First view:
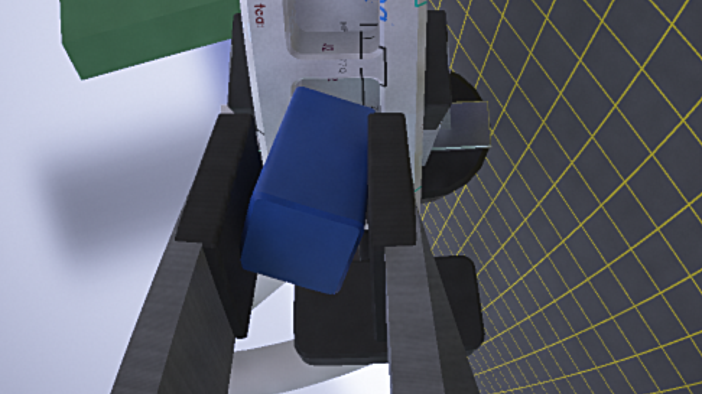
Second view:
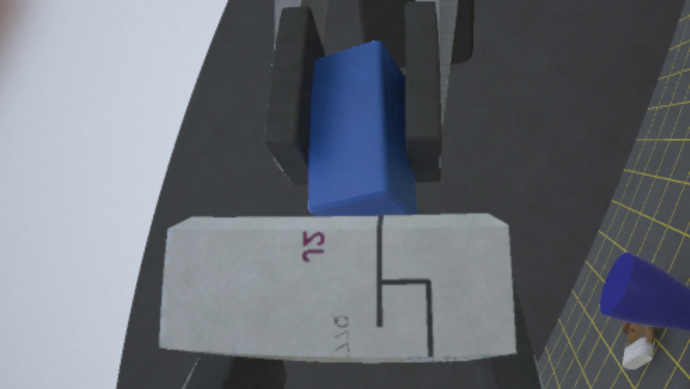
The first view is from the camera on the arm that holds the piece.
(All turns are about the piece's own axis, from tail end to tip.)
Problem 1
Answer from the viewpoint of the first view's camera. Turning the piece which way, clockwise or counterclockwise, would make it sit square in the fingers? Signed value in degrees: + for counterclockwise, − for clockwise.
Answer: 19

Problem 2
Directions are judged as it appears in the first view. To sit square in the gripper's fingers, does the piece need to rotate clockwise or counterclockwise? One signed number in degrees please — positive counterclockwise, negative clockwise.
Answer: 19

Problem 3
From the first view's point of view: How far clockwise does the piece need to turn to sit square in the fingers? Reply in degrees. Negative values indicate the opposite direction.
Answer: -19

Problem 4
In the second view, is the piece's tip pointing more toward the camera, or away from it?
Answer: Toward
